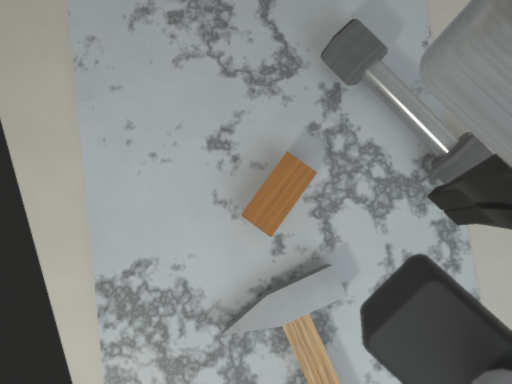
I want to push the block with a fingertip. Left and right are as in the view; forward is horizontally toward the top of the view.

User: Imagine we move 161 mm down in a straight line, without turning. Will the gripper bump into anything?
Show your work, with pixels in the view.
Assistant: Path of the gripper's tip: [447, 205] to [367, 219]
Height above the table: 187 mm to 26 mm
Nothing is in the way.
Answer: No
